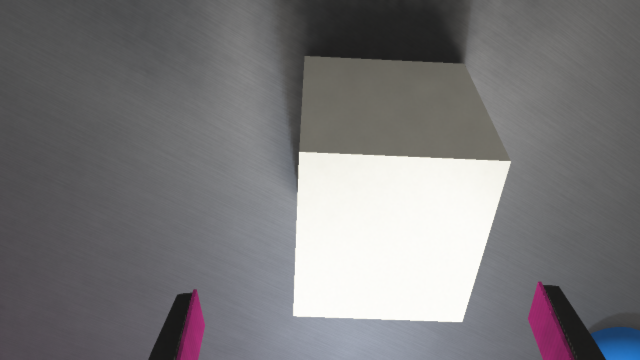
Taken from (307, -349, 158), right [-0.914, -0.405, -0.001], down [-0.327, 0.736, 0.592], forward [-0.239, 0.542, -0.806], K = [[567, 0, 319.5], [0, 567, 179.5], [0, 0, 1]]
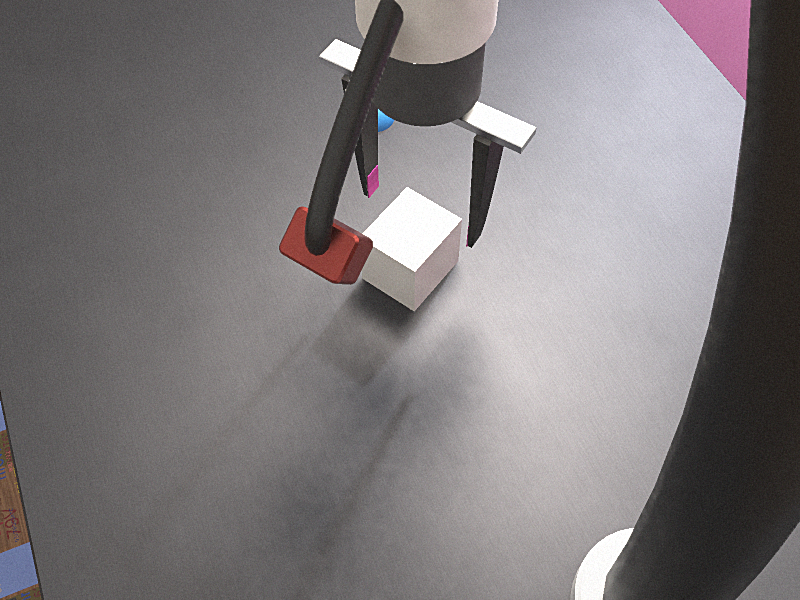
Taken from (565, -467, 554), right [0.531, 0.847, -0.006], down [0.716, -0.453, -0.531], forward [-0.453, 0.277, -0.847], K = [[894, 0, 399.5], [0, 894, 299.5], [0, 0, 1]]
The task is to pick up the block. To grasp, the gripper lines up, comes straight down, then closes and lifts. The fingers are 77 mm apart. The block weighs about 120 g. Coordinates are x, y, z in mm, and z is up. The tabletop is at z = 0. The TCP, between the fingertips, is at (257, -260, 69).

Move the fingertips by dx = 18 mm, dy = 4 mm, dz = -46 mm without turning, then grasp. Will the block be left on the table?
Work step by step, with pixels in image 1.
Open fingertips: (162, 179) and (424, 172)
Their height above the table: 23 mm
Way in: a finger hits the block at (443, 220).
Answer: Yes.

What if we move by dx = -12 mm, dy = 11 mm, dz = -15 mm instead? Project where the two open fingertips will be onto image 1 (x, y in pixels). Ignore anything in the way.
(241, 302) and (526, 295)

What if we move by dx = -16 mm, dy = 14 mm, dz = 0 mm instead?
(247, 357) and (552, 352)

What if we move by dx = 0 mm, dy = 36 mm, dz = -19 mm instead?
(176, 333) and (438, 327)

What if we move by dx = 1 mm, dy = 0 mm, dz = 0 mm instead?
(196, 305) and (528, 298)

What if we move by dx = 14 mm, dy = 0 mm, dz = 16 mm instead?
(124, 348) and (500, 340)

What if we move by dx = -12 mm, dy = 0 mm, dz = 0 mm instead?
(249, 321) and (573, 314)

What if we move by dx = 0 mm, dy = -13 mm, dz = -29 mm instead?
(234, 192) and (529, 184)
